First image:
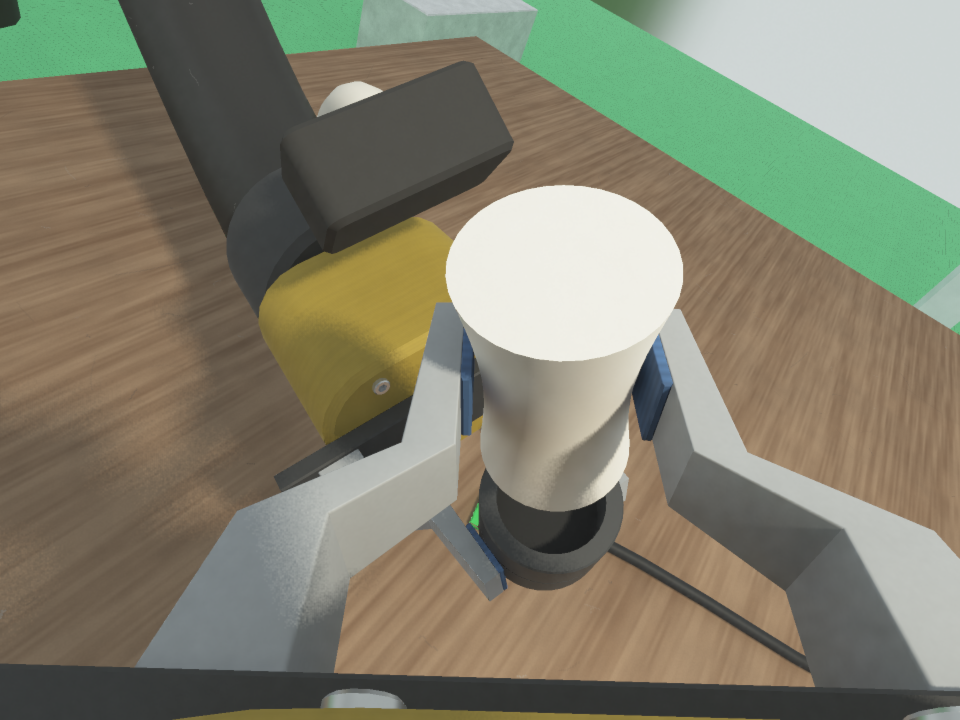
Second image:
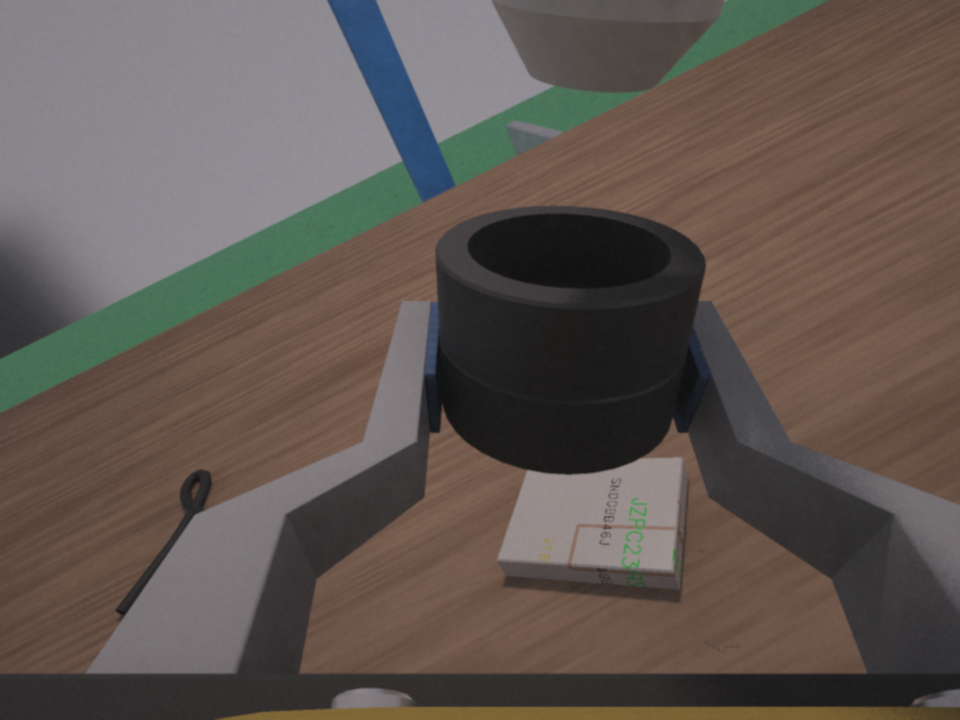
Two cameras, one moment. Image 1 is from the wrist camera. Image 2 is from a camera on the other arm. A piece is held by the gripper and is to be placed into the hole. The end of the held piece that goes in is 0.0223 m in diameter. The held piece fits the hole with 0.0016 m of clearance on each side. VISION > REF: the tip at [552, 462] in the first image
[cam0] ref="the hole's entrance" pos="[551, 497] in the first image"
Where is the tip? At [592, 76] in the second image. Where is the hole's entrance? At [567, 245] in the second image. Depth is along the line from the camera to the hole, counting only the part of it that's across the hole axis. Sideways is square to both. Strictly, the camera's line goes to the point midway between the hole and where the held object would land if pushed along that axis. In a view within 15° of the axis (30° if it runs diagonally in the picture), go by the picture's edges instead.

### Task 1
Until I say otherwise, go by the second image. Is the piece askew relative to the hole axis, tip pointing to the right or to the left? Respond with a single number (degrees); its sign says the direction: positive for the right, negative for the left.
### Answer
-4
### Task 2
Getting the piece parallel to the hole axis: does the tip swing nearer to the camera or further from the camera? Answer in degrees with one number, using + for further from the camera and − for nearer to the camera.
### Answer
-5
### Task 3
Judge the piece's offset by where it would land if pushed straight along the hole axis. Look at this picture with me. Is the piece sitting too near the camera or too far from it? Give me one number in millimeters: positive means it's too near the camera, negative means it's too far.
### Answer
+2.0 mm
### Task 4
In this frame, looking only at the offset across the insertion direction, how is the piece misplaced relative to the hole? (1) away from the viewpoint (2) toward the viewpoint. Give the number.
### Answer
2
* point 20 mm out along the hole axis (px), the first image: [562, 467]
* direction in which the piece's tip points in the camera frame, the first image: [0.08, 0.56, 0.83]
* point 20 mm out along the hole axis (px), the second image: [581, 70]
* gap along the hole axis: 19.6 mm
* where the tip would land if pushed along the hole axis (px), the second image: [576, 251]
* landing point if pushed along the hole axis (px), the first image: [542, 491]
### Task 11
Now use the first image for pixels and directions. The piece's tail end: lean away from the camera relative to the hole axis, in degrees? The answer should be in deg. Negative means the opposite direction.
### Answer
1
